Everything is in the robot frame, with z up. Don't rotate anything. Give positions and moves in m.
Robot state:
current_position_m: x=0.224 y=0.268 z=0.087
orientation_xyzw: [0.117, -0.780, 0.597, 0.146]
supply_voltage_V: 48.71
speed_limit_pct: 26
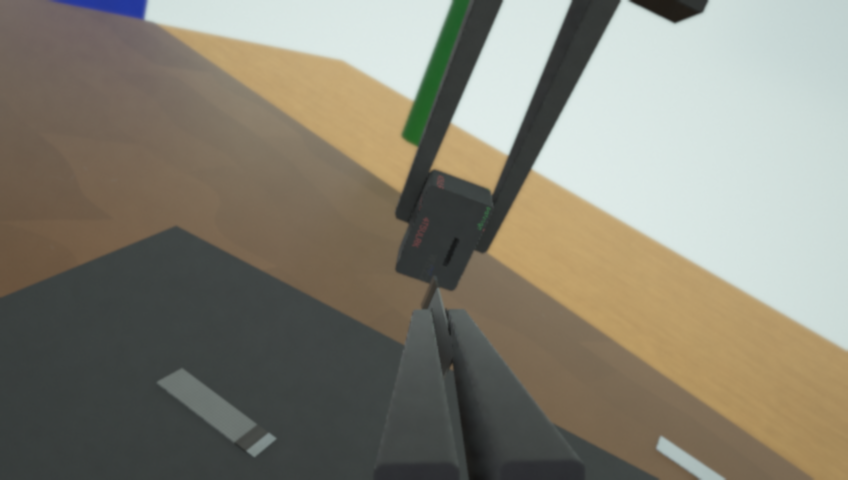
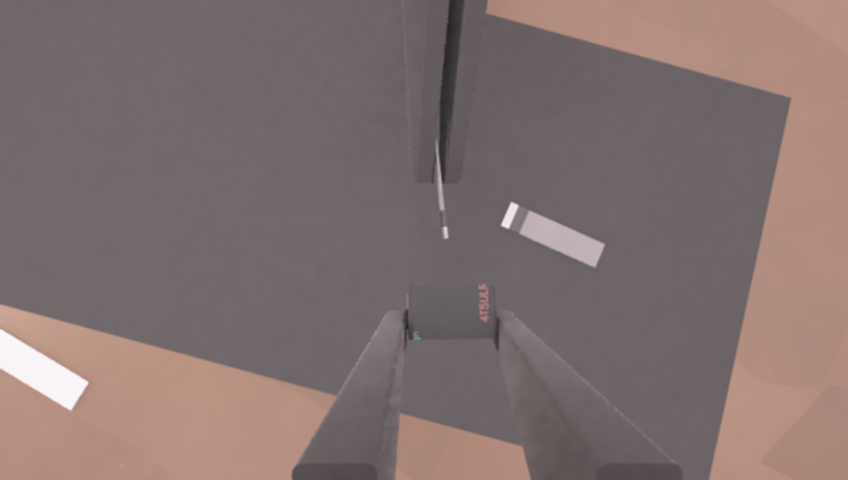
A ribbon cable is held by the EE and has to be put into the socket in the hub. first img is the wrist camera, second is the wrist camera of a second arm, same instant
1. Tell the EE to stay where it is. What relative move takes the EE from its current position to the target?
x=0.000 y=0.000 z=0.000
